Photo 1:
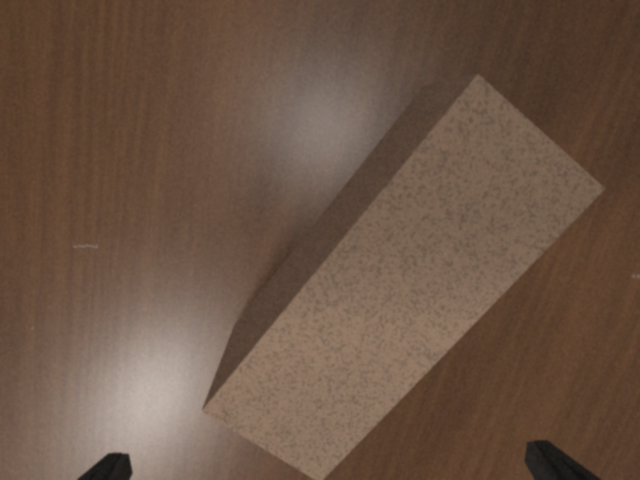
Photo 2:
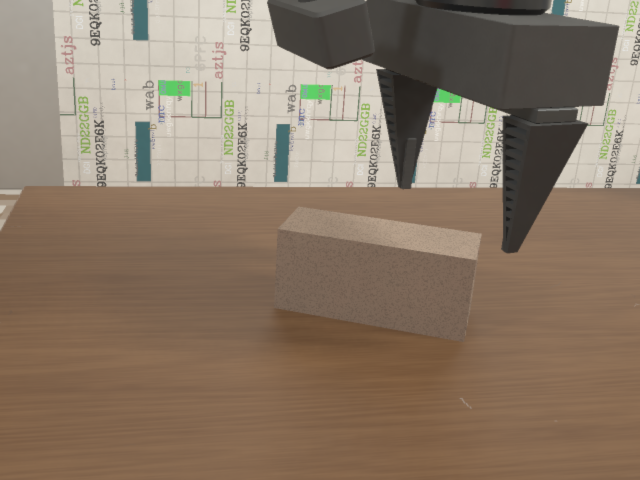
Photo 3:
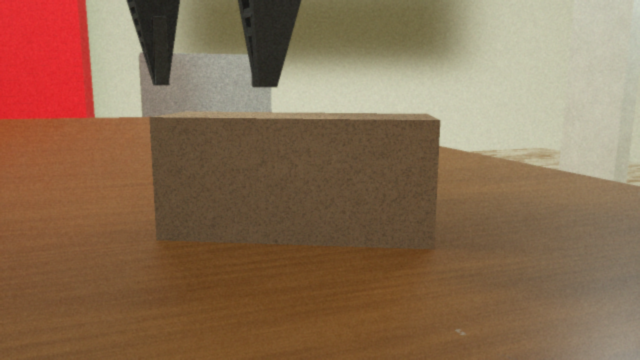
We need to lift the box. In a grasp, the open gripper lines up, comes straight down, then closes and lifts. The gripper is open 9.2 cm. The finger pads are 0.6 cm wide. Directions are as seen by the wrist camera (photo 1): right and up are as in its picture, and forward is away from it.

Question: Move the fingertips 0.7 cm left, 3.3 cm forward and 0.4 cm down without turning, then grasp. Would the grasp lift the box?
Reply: No.
